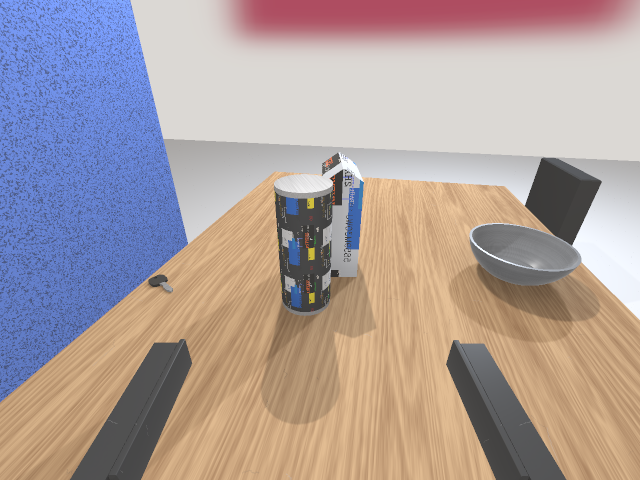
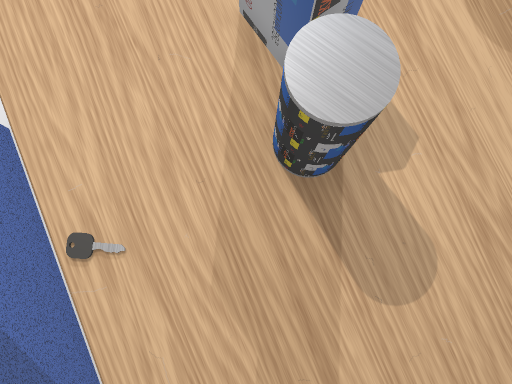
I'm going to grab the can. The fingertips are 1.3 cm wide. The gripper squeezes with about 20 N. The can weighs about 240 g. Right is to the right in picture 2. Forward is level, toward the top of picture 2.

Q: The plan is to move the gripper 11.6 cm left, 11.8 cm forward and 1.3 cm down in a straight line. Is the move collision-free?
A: Yes.
